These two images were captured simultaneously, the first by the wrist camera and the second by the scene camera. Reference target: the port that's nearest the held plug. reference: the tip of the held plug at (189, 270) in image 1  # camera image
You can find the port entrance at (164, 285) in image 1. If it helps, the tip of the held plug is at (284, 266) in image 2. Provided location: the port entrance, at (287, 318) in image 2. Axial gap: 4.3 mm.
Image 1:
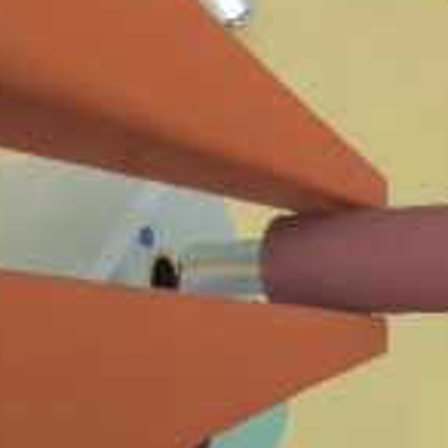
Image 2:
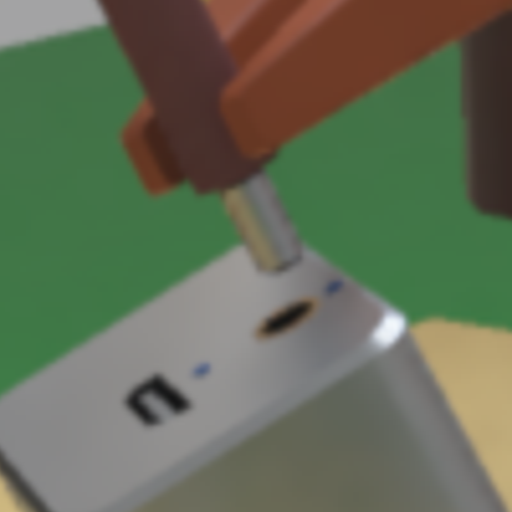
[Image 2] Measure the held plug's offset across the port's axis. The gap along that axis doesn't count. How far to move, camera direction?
2.0 mm toward the camera.

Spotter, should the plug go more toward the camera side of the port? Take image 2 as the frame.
Yes

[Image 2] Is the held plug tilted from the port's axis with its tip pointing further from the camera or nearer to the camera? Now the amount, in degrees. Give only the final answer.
8° nearer

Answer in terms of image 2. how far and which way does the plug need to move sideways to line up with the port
2.4 mm left

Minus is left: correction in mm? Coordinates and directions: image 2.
-2.4 mm

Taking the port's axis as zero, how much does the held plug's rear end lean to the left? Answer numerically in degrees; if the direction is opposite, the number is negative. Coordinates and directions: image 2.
-2

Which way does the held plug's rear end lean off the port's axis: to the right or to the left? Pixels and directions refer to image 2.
right
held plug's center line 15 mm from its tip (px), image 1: (322, 264)
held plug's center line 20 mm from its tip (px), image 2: (198, 95)
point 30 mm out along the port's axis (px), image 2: (148, 73)
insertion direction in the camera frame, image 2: [0.47, 0.78, 0.40]
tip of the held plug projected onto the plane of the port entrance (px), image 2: (304, 301)
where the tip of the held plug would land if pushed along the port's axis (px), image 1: (150, 273)

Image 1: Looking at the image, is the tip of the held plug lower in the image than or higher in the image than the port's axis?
higher

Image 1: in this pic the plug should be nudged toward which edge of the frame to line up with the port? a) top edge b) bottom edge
b

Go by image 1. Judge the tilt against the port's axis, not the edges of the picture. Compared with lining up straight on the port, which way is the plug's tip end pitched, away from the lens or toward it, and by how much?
Away from the lens, 8°

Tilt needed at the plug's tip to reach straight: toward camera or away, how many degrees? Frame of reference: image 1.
Toward, 8°
